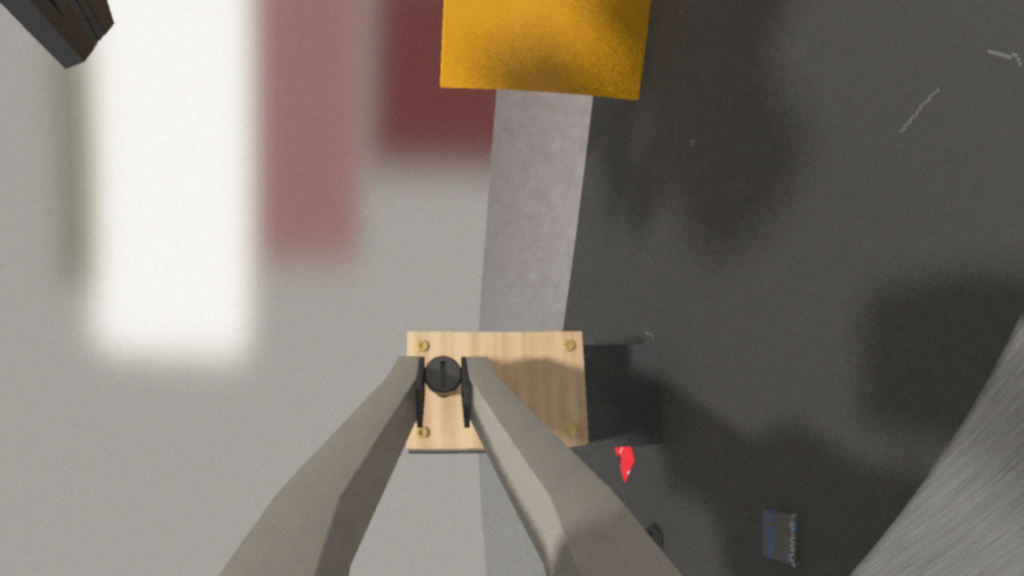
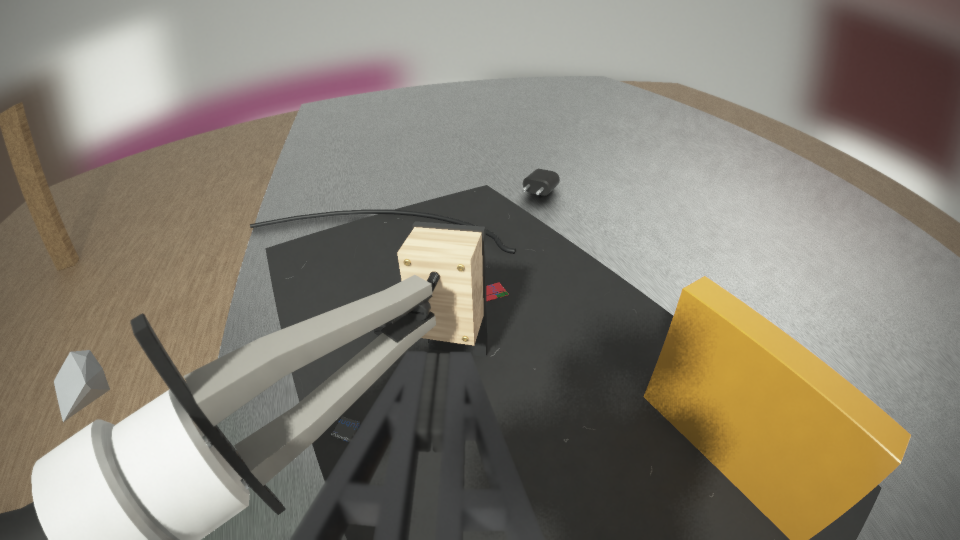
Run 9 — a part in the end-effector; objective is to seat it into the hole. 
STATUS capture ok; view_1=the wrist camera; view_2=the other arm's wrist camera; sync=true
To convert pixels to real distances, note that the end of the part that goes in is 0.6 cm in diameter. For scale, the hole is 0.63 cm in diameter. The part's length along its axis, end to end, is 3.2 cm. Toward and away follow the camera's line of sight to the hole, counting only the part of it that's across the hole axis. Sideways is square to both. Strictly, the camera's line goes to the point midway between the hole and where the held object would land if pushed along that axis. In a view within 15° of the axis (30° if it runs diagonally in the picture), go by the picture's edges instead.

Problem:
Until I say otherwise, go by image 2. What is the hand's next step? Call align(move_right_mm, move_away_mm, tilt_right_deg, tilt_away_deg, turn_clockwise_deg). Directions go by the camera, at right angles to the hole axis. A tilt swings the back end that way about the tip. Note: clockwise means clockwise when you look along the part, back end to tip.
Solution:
align(0.0, 0.0, 0, 0, 0)
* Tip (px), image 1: (443, 389)
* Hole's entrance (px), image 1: (443, 389)
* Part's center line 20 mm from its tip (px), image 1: (443, 380)
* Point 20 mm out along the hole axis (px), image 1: (443, 380)
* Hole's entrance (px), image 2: (434, 275)
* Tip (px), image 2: (434, 276)
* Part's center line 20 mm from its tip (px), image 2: (424, 298)
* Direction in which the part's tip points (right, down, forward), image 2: [0.21, -0.56, 0.80]
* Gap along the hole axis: 0.2 mm
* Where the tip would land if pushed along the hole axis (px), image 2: (435, 275)
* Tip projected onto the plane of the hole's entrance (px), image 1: (443, 389)
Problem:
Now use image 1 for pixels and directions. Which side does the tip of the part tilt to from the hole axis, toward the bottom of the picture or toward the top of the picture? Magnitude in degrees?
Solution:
0 degrees
